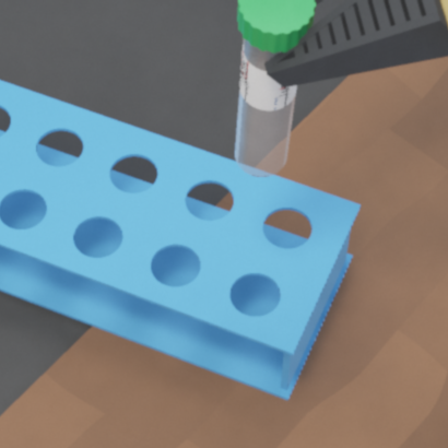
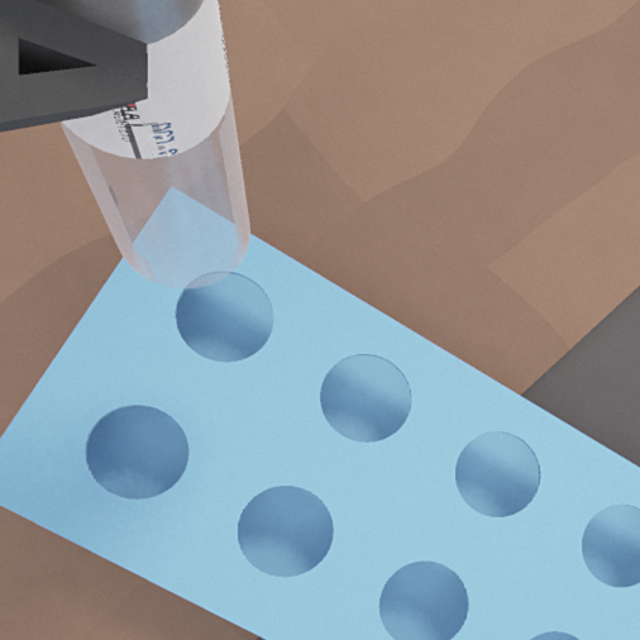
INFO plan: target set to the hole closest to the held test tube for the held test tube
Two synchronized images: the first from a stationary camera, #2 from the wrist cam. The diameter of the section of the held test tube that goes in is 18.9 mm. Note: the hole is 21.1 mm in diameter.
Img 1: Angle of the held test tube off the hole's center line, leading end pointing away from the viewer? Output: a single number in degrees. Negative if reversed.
+5.4
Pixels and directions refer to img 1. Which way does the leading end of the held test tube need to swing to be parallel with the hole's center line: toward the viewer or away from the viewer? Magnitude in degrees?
toward, 5.4°
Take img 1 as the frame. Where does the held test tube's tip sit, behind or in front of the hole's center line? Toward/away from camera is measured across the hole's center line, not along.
behind
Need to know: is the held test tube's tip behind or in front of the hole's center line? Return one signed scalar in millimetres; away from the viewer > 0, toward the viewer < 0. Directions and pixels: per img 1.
+5.5
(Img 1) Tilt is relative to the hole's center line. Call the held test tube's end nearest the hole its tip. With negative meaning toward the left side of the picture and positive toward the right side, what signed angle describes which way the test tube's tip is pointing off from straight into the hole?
-1.6°
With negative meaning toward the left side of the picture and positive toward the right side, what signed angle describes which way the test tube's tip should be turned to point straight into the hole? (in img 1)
+1.6°
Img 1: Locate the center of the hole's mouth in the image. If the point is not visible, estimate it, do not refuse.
(255, 294)
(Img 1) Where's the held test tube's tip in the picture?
(260, 156)
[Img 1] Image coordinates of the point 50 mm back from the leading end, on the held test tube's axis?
(269, 77)
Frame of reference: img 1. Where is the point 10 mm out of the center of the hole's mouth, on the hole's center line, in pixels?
(255, 281)
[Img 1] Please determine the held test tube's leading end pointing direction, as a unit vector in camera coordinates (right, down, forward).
[-0.01, 0.43, 0.90]
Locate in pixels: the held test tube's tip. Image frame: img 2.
(183, 230)
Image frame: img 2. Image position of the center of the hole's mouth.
(225, 316)
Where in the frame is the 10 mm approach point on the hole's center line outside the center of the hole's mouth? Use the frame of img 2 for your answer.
(222, 307)
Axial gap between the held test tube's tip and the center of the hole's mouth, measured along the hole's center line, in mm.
88.6 mm
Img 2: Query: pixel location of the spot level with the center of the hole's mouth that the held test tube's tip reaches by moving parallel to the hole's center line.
(223, 340)
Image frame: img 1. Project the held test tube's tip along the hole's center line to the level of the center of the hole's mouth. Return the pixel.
(254, 283)
